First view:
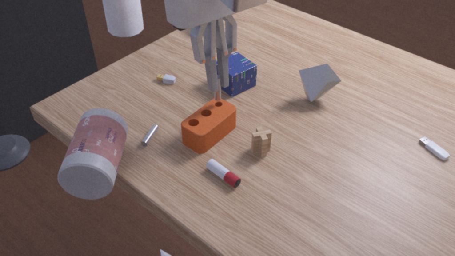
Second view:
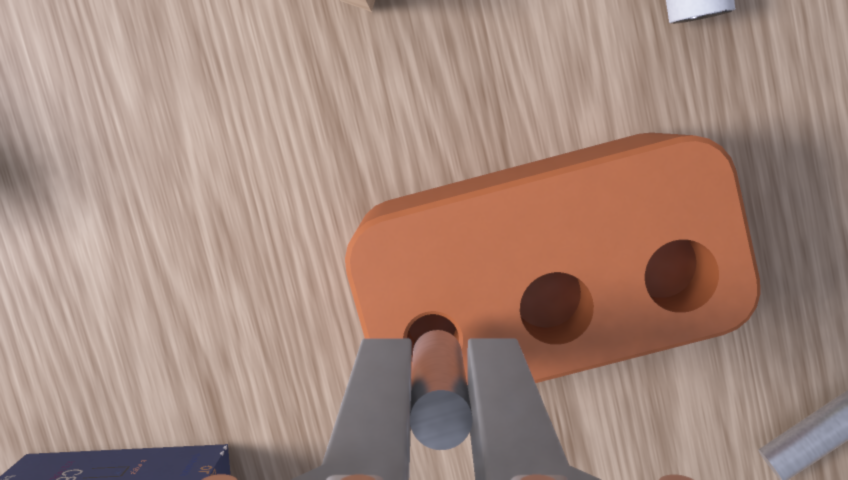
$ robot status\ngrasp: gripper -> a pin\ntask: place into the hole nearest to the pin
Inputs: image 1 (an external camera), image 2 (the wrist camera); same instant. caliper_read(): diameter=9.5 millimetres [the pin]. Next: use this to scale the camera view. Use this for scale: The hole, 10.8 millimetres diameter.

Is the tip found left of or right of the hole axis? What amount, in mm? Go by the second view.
right, 0.8 mm
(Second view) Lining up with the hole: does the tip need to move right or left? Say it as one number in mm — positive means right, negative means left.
-0.8
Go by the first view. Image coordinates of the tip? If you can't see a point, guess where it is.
(217,98)
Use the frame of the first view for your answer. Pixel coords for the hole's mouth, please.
(218,104)
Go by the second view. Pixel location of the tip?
(437,354)
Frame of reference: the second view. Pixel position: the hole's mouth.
(432,340)
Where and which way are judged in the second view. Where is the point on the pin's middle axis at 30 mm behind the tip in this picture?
(440,404)
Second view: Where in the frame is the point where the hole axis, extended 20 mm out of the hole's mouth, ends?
(434,368)
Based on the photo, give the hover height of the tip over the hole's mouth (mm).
9.9 mm
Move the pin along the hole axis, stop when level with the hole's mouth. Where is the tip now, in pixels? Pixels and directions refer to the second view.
(436,341)
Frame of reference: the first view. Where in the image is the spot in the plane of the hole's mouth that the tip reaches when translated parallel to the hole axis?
(217,104)
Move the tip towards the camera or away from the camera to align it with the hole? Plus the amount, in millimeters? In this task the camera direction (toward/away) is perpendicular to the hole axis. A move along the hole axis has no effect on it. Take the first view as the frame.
away, 0.4 mm
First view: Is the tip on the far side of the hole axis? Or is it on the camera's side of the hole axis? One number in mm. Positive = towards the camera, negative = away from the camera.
0.4
